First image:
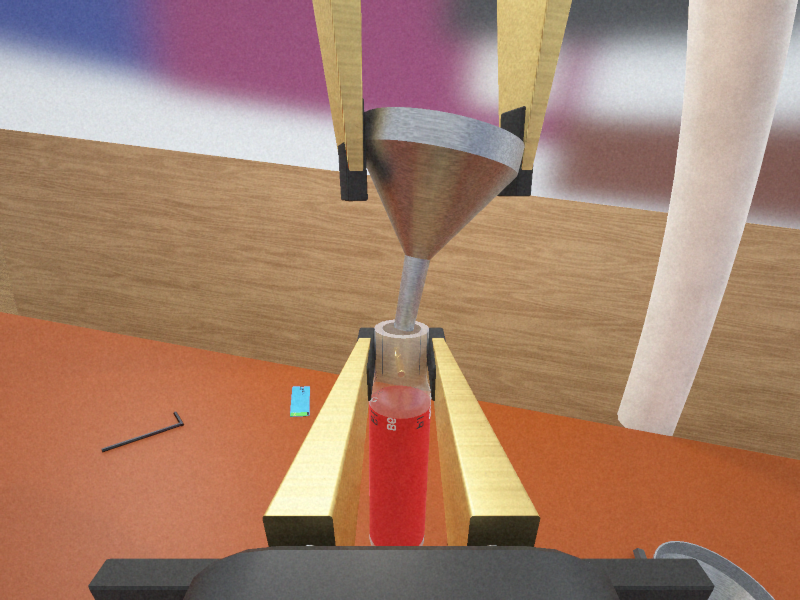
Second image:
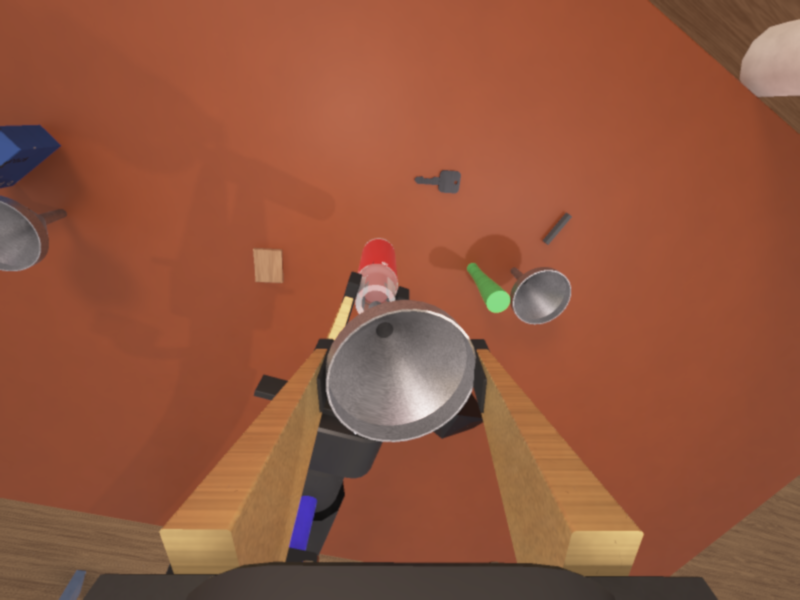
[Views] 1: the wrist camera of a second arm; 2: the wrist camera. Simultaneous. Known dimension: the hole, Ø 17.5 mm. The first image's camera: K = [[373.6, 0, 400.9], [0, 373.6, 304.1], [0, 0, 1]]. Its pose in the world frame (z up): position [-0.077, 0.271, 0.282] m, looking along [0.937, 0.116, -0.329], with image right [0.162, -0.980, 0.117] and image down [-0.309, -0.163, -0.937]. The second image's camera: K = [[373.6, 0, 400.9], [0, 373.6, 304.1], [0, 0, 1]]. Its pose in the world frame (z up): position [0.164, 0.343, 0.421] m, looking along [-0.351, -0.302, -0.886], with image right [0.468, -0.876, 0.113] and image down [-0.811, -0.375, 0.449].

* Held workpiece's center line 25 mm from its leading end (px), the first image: (414, 272)
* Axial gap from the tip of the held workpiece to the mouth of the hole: 0.9 mm
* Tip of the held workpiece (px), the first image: (403, 327)
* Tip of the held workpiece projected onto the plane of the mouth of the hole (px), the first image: (403, 329)

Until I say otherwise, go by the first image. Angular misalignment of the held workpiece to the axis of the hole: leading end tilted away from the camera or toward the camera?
Toward

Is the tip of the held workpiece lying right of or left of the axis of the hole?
Right
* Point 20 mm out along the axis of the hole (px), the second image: (374, 317)
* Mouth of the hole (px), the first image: (401, 328)

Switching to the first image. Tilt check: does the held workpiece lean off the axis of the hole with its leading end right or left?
Left

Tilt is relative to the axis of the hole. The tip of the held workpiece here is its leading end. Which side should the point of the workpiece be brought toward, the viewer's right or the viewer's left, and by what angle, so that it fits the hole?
The viewer's right, 9°
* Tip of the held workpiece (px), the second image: (375, 307)
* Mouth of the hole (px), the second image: (375, 303)

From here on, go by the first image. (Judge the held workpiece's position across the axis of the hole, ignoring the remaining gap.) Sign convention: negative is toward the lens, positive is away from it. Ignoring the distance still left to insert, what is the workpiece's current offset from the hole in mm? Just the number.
-2.1
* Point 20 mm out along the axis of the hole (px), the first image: (402, 284)
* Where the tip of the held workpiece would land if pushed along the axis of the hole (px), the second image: (375, 307)
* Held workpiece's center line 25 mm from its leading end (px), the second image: (382, 324)
